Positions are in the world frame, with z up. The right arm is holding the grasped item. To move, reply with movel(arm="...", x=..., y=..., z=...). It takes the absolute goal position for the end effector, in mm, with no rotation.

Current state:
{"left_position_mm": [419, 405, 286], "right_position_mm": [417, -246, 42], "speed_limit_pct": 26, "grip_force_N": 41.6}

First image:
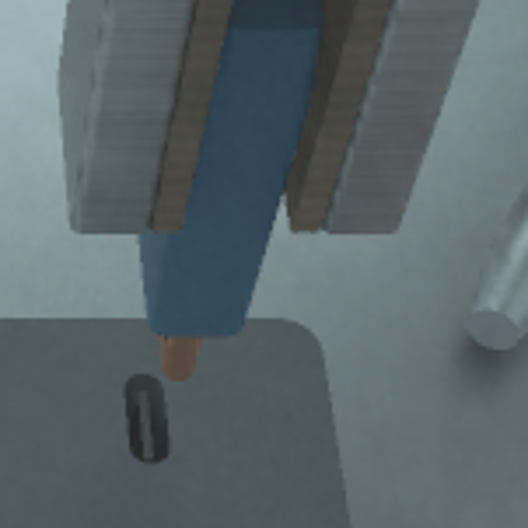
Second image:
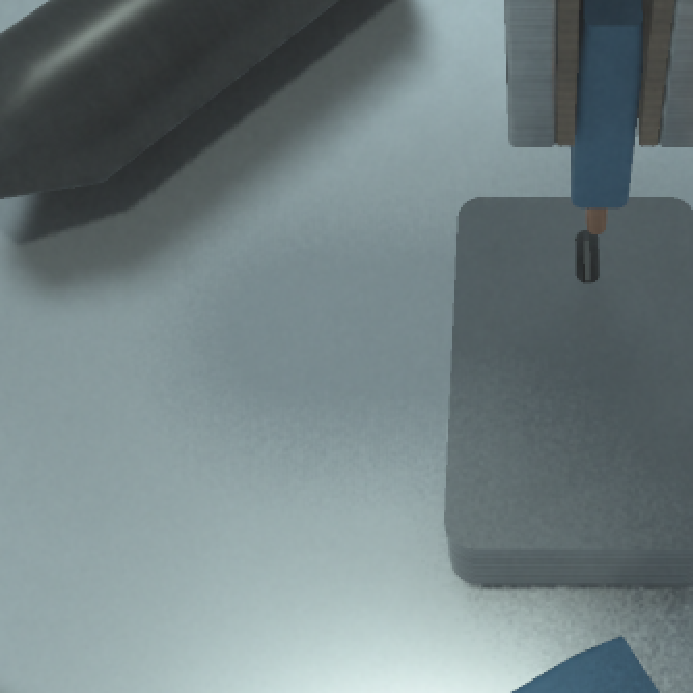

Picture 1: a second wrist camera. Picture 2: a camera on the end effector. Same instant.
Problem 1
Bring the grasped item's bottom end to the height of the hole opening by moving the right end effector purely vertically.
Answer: movel(arm="right", x=417, y=-246, z=33)
